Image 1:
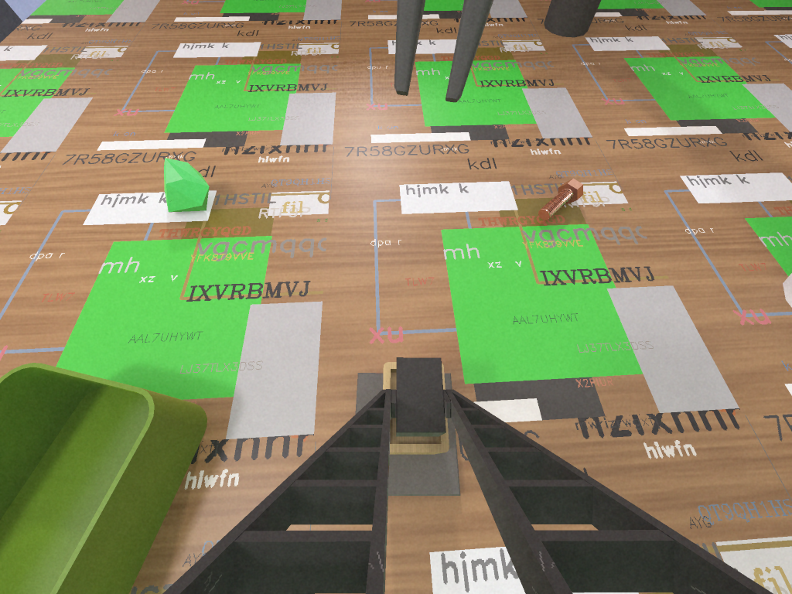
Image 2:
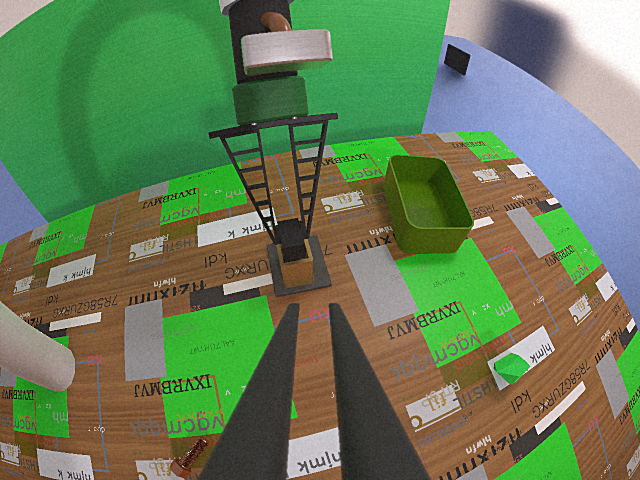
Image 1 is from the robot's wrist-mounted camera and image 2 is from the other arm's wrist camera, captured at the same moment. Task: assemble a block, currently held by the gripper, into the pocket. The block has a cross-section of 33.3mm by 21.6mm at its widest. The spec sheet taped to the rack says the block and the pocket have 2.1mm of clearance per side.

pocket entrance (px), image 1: [414, 404]
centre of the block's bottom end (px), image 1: [416, 401]
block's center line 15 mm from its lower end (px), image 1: [418, 396]
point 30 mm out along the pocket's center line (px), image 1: [418, 393]
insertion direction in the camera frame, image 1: [-0.01, 0.47, 0.88]
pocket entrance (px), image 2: [292, 245]
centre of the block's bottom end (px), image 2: [292, 246]
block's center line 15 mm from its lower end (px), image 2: [291, 238]
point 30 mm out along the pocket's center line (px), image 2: [290, 227]
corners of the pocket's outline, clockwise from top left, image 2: [278, 234], [301, 229], [308, 258], [283, 262]
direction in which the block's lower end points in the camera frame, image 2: [0.01, 0.59, 0.81]
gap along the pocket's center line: 0.2 mm
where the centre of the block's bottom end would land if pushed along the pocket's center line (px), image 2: [292, 246]
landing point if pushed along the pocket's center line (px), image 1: [416, 402]
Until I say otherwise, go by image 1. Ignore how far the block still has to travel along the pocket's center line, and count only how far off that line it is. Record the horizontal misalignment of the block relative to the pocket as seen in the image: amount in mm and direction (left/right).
1.1 mm right
